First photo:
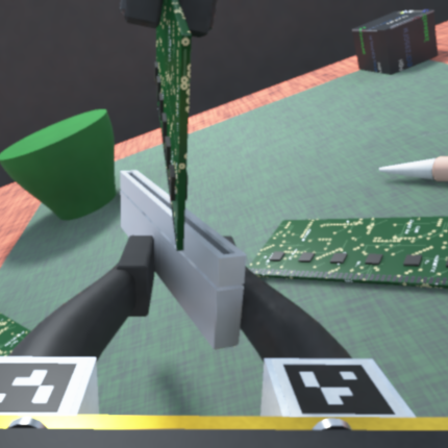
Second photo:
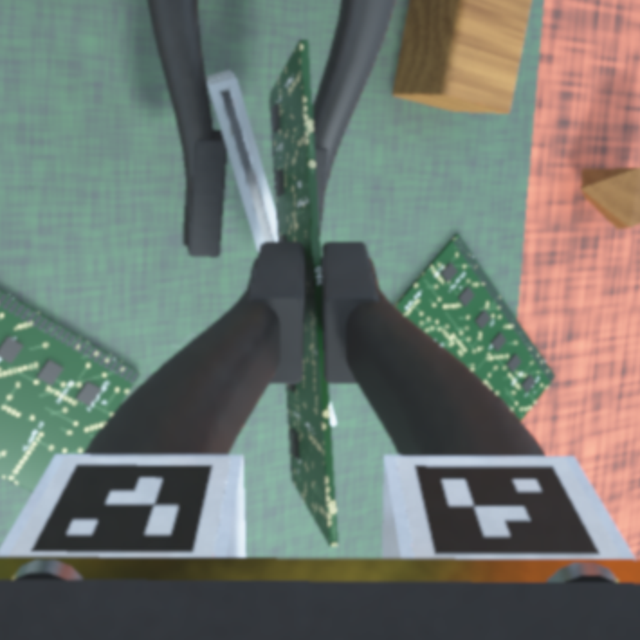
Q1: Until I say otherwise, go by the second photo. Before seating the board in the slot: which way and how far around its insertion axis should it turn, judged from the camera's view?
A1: counterclockwise 14°
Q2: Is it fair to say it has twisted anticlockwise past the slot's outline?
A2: No
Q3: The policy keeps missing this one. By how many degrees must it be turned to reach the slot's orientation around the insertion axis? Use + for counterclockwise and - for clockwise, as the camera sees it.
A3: 14°
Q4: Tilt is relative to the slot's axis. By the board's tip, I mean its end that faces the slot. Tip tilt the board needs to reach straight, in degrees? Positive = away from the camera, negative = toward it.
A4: -17°
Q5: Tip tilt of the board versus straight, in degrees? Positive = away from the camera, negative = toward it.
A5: +17°
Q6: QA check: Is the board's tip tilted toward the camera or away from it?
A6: The tip is tilted 17° away from the camera.
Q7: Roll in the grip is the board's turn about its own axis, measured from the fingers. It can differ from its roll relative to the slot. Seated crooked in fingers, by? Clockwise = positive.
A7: -3°
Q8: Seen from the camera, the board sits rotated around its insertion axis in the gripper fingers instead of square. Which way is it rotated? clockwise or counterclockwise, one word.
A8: counterclockwise
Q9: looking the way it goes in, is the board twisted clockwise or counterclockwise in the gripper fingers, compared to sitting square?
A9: counterclockwise
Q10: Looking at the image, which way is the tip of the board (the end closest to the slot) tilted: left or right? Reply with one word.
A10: left
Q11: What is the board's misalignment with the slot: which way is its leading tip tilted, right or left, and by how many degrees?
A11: Left, 7 degrees
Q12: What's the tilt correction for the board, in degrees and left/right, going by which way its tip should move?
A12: 7° right
